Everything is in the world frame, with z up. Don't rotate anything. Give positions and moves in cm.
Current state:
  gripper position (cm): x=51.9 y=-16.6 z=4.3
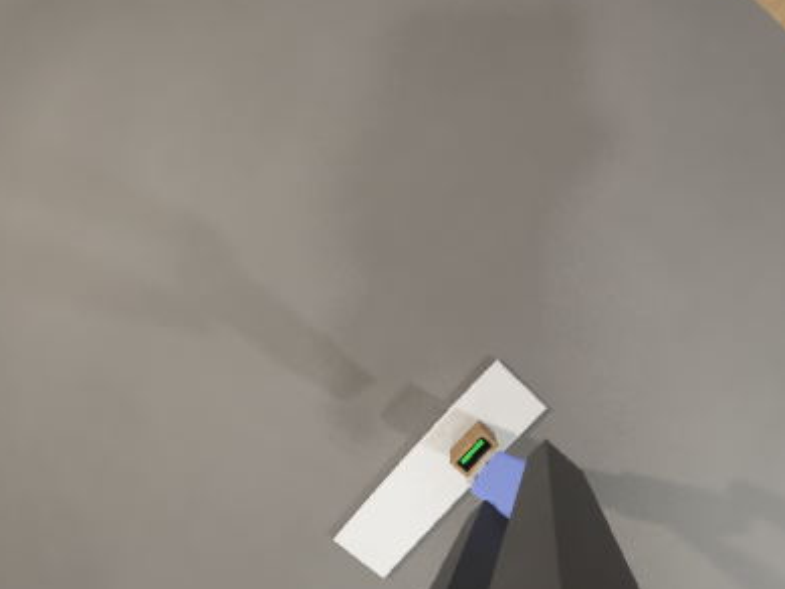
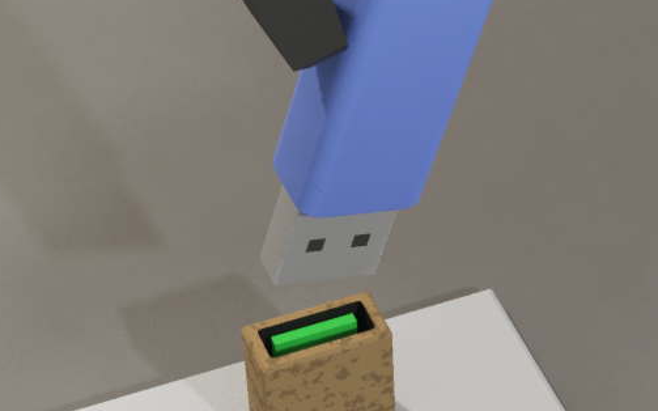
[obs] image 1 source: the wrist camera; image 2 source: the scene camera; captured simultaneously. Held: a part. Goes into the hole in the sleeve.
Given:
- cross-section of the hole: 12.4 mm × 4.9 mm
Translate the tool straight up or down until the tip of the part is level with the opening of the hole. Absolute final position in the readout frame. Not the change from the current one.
x=51.9 y=-16.6 z=3.1
